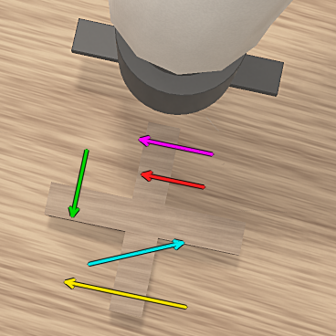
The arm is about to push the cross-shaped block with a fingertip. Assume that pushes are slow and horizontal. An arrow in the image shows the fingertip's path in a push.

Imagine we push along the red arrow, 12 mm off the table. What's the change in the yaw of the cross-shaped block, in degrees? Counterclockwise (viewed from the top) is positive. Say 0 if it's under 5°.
21
